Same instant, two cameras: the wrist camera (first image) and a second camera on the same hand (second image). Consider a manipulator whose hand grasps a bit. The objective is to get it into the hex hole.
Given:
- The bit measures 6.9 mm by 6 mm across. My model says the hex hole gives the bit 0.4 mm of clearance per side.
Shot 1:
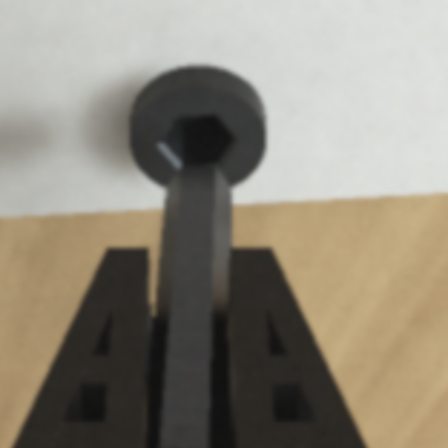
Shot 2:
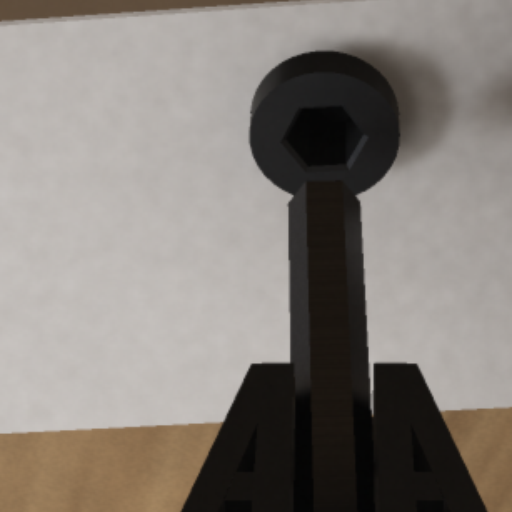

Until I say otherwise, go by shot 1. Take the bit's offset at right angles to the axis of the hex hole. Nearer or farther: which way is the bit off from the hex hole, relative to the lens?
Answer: Nearer
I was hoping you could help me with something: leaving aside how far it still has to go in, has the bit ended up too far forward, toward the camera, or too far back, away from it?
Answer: forward
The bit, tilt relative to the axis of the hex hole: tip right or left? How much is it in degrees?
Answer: 2 degrees right
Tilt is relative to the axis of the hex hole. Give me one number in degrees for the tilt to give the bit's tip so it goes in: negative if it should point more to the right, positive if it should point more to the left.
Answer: +2°
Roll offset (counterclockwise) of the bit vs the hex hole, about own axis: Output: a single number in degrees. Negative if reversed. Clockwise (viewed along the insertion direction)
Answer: -4
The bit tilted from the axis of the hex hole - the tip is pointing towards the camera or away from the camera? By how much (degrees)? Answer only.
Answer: 13 degrees away
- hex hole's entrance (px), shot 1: (198, 143)
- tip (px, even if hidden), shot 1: (198, 189)
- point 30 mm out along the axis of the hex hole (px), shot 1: (199, 350)
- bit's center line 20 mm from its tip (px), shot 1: (193, 294)
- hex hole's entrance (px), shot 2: (324, 139)
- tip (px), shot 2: (324, 199)
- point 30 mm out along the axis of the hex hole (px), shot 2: (322, 344)
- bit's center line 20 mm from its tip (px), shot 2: (330, 375)
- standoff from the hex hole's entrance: 9 mm
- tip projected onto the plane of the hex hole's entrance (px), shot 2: (324, 147)
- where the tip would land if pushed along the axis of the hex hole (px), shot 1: (198, 136)
